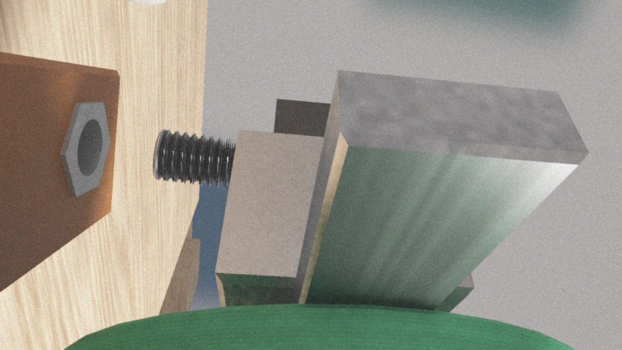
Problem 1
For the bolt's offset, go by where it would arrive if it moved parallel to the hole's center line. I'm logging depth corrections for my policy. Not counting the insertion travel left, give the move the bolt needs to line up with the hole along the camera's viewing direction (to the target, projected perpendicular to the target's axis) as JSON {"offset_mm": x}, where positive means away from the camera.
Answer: {"offset_mm": 6}
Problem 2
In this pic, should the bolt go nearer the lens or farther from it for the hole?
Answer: Farther
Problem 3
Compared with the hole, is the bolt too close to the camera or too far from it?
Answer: Too close
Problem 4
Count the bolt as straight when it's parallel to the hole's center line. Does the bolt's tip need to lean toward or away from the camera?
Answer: It needs to lean away from the camera.
